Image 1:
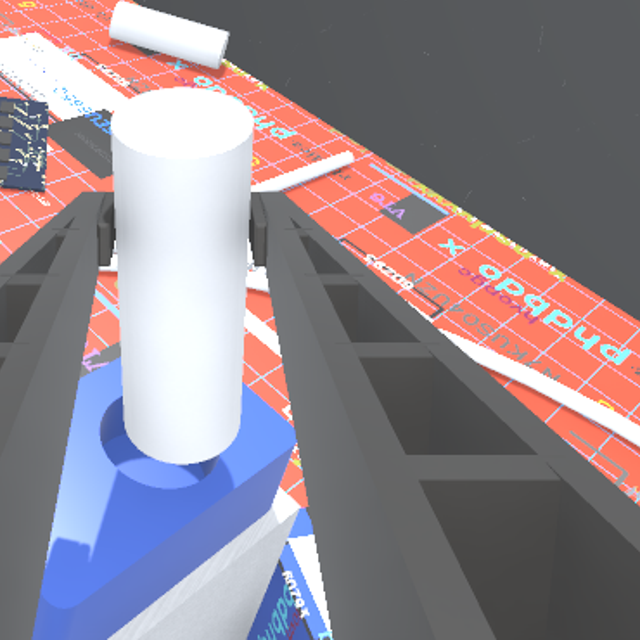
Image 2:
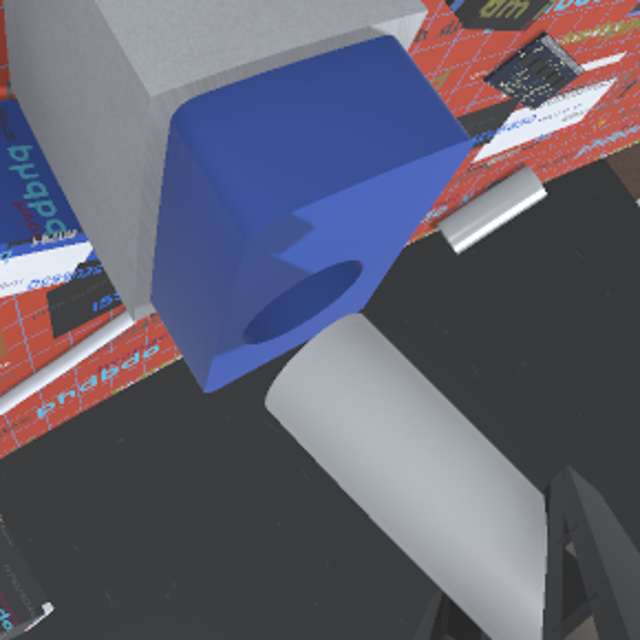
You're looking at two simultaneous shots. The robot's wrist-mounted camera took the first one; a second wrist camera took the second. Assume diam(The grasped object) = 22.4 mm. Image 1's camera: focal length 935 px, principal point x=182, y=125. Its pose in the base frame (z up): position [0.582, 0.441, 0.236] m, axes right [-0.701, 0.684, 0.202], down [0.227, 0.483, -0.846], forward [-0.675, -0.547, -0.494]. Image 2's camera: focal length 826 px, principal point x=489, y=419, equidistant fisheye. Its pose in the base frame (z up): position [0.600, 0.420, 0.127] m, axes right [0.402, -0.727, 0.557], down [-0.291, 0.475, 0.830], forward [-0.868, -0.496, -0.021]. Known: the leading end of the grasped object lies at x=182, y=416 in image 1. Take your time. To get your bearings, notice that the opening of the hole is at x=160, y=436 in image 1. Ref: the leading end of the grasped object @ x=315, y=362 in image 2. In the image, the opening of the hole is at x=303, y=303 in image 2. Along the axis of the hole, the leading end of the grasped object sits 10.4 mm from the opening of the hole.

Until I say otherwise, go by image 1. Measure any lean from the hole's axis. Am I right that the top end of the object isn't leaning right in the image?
Yes
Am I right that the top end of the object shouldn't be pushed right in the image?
No
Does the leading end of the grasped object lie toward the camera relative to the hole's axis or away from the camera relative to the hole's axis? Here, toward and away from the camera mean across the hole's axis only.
toward
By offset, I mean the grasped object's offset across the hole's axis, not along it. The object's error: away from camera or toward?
Toward the camera.
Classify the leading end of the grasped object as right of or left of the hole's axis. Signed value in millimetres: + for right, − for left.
+3.0
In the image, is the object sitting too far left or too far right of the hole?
Right
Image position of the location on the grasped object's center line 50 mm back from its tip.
x=182, y=202
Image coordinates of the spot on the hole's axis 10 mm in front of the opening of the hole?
x=170, y=401
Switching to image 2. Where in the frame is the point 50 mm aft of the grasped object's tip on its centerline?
x=528, y=577
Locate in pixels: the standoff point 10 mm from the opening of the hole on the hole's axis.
x=333, y=350
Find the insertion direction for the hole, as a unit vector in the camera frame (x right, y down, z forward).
[-0.56, -0.83, 0.02]
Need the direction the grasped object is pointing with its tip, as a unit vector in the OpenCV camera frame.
[-0.71, -0.70, 0.07]
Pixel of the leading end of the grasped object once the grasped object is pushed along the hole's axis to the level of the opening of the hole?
x=283, y=311
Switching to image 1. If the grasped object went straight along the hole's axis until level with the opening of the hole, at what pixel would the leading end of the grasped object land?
x=171, y=453
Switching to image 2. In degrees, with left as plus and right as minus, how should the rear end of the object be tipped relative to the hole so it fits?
+11°
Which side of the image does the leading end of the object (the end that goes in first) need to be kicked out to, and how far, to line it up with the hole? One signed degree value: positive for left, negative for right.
-11°
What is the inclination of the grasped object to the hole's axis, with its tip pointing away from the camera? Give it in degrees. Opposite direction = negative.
+5
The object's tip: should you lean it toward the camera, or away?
toward
